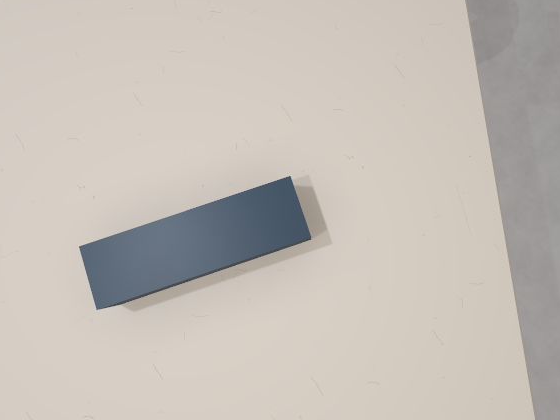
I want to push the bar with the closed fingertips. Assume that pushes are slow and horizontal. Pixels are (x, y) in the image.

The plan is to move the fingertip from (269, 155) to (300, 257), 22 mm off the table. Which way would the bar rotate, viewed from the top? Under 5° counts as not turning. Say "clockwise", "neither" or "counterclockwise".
clockwise
